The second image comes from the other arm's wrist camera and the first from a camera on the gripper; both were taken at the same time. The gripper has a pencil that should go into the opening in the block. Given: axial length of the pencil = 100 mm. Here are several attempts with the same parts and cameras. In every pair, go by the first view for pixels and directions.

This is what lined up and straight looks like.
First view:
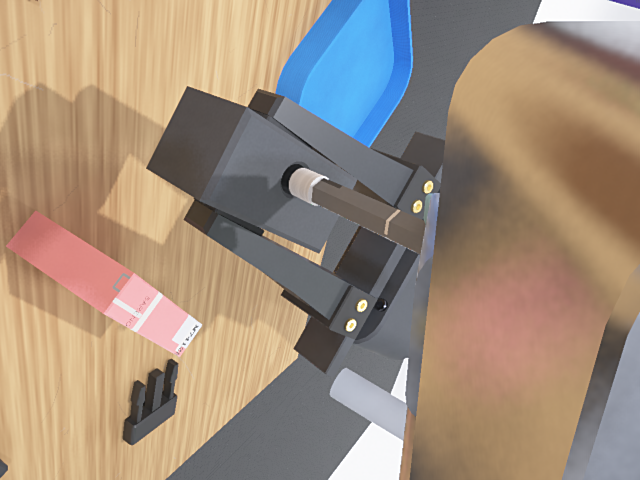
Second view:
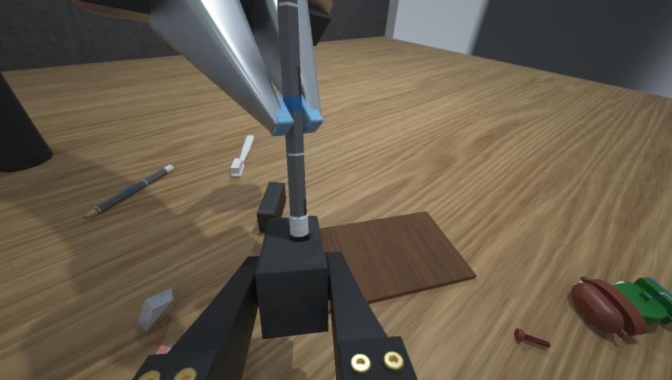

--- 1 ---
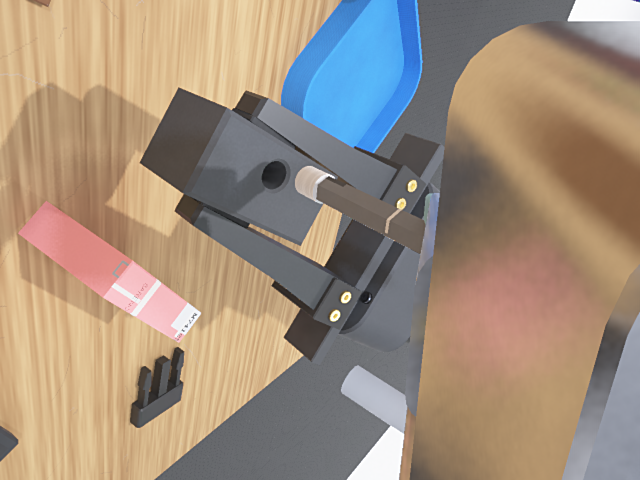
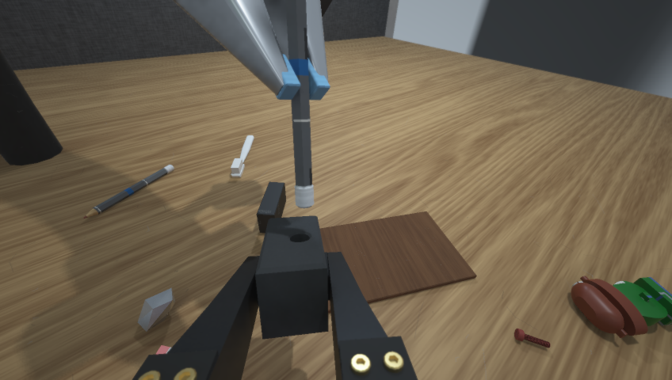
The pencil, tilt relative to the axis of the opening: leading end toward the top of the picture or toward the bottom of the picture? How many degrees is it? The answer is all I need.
0.0°

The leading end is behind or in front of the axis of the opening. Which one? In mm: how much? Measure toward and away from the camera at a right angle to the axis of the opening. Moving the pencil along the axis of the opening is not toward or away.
In front, 1.6 mm

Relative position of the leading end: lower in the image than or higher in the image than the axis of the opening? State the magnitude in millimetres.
Higher, 3.0 mm

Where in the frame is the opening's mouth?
(275, 176)

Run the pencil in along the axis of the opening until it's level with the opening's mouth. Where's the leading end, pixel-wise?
(276, 165)

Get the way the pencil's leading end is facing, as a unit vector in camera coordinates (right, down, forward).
[-0.61, -0.37, 0.70]

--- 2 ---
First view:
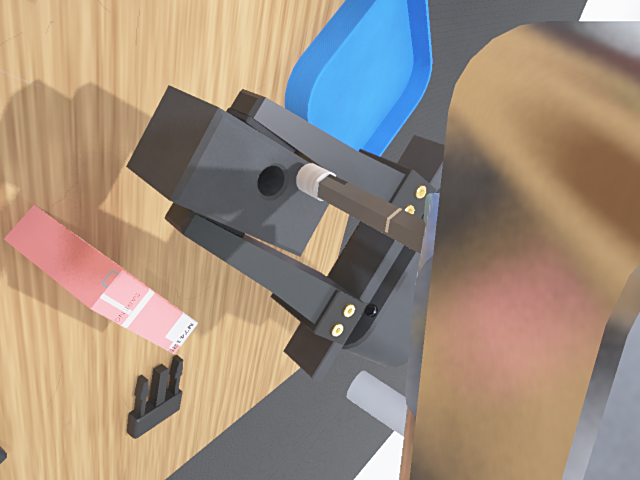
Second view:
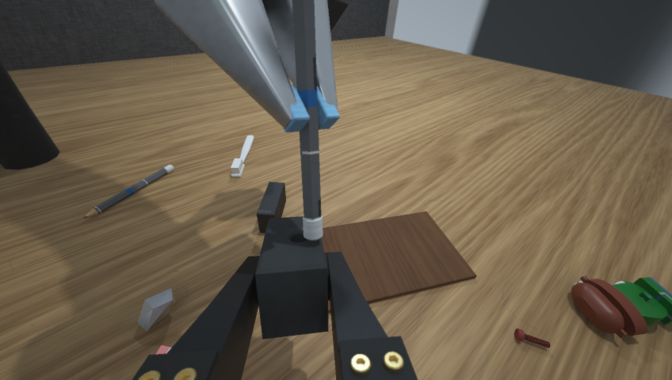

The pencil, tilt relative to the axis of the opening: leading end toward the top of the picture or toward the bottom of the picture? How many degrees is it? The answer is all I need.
Up, 0.5°

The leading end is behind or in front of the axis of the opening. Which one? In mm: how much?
Behind, 7.1 mm

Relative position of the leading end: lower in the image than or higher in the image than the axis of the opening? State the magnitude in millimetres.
Higher, 5.6 mm

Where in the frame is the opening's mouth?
(272, 182)

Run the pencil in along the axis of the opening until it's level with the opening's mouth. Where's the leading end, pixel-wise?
(300, 173)

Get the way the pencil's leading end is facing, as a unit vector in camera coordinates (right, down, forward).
[-0.60, -0.38, 0.70]

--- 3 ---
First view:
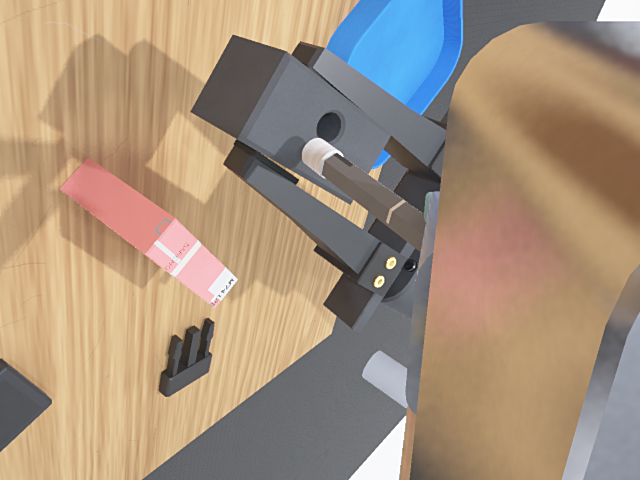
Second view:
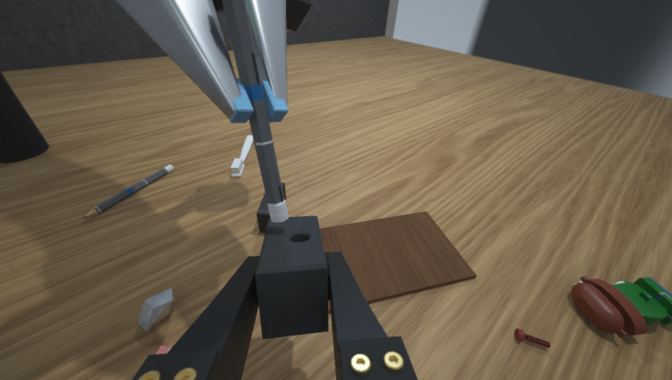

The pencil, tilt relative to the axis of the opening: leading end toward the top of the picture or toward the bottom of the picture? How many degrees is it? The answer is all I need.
Up, 6.8°

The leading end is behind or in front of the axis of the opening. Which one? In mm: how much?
In front, 7.5 mm

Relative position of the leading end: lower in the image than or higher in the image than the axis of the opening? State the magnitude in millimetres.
Lower, 7.7 mm

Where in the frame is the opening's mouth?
(330, 128)

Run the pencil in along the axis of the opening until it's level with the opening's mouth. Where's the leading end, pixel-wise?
(300, 144)

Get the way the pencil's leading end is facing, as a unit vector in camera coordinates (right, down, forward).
[-0.56, -0.51, 0.65]

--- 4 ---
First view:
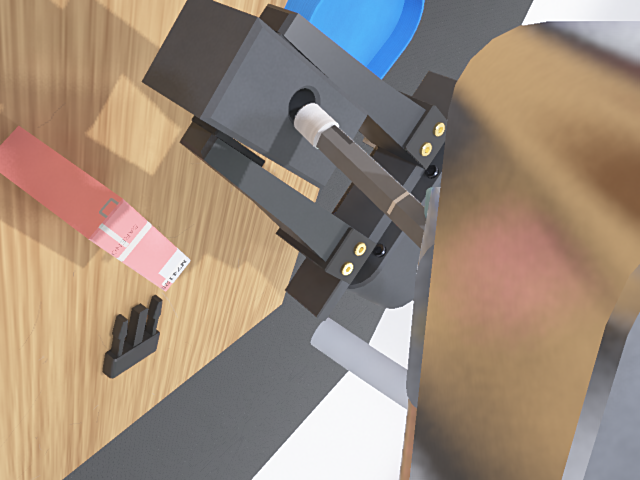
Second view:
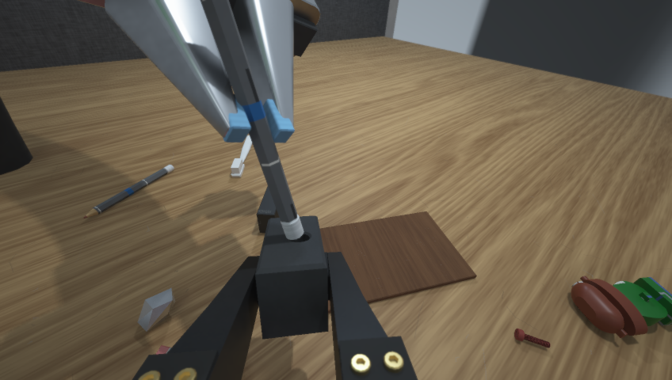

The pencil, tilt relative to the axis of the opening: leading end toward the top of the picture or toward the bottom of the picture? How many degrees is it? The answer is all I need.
Up, 13.4°

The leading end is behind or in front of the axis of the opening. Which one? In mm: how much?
Behind, 0.4 mm

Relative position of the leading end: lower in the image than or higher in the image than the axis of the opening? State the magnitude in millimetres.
Lower, 1.9 mm

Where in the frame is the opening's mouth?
(304, 106)

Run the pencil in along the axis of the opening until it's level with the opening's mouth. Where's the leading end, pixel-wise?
(302, 113)

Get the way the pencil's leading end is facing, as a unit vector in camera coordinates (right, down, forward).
[-0.61, -0.66, 0.44]

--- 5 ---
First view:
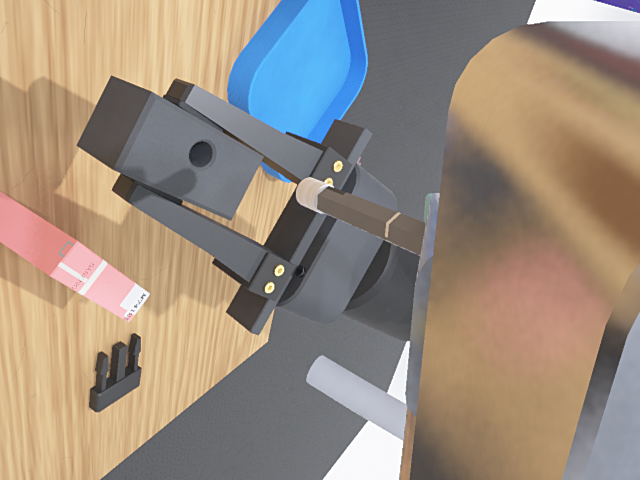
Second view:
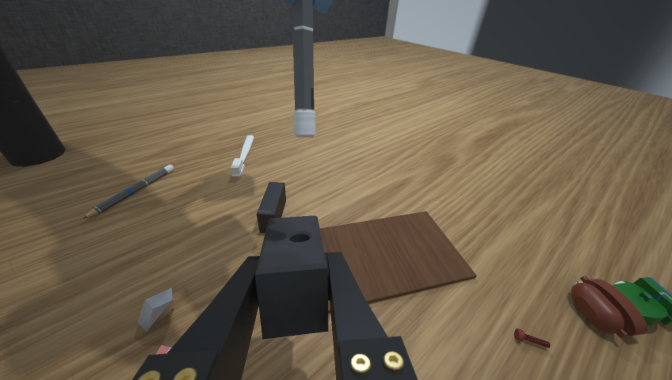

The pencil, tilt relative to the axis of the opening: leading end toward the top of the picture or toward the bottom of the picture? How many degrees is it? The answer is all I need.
Down, 1.5°

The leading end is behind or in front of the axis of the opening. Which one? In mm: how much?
Behind, 5.6 mm

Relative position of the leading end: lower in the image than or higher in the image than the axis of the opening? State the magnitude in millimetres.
Higher, 3.8 mm

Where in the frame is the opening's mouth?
(202, 155)

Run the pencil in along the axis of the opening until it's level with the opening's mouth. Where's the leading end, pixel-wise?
(220, 151)

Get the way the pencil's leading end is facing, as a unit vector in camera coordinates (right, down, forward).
[-0.61, -0.31, 0.73]
